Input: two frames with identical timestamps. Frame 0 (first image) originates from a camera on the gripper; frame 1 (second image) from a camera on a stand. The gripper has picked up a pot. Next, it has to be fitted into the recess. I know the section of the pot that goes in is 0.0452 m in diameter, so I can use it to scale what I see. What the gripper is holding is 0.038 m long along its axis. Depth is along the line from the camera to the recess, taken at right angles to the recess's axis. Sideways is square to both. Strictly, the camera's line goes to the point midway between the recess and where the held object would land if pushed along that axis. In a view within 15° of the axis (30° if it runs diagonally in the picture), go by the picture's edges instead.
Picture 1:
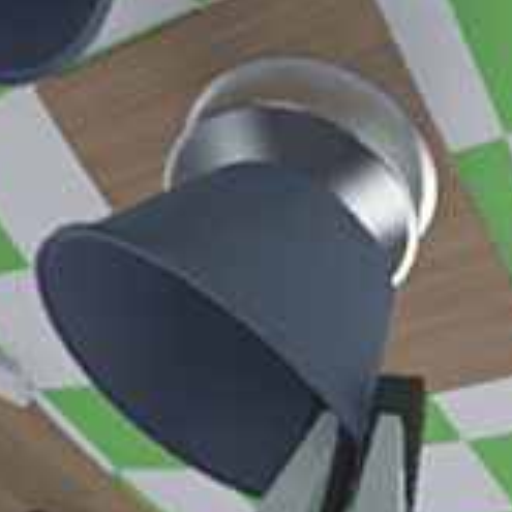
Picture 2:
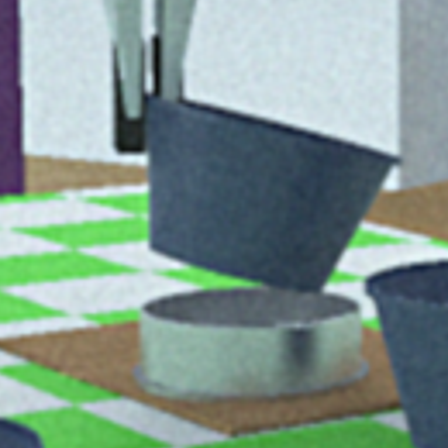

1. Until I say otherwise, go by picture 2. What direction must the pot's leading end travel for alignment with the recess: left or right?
Right

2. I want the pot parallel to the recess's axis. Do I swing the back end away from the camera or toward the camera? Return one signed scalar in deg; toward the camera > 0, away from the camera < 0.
+4.3

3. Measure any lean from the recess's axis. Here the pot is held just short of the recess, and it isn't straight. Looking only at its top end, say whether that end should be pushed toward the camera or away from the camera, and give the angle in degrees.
Toward the camera, 4.3°

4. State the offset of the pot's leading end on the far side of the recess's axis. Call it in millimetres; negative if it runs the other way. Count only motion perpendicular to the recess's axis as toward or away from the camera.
+1.2

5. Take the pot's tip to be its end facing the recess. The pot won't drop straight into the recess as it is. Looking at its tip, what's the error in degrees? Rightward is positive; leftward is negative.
-15.0°

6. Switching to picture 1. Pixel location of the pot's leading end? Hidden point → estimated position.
(291, 255)

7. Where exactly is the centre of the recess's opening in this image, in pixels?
(285, 220)

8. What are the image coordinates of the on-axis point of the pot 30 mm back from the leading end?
(209, 360)

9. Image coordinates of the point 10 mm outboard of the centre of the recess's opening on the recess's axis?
(272, 250)

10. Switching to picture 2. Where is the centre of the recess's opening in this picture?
(250, 306)

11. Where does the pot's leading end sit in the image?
(235, 269)

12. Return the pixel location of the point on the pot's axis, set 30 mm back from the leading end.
(265, 155)

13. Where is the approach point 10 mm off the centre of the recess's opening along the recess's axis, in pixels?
(250, 267)

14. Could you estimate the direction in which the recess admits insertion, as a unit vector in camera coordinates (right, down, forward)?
[-0.01, 0.99, 0.16]

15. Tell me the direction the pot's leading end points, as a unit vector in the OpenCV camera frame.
[-0.26, 0.96, 0.05]

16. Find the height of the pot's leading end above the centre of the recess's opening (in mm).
9.1 mm

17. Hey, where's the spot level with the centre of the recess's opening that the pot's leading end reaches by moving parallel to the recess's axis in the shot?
(236, 305)

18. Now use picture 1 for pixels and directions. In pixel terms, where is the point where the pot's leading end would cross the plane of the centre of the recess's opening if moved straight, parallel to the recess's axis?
(302, 228)
